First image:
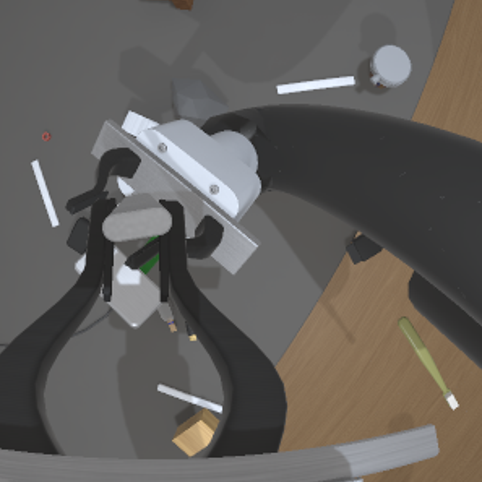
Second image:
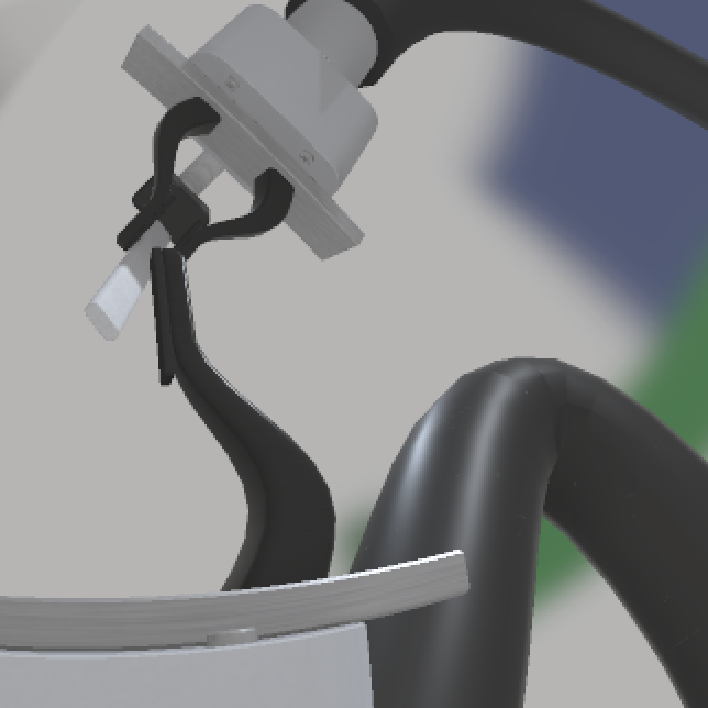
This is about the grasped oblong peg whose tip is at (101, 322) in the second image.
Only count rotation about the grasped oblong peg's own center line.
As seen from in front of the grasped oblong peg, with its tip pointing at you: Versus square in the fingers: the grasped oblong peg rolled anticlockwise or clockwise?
Clockwise
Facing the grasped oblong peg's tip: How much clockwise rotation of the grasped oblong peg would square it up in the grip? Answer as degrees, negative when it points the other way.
-10
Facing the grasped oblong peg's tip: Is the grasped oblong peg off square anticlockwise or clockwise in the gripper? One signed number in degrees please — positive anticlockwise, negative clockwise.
-10
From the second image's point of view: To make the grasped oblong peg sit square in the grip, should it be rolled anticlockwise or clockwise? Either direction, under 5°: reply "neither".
Anticlockwise
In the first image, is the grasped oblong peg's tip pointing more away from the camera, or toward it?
Away
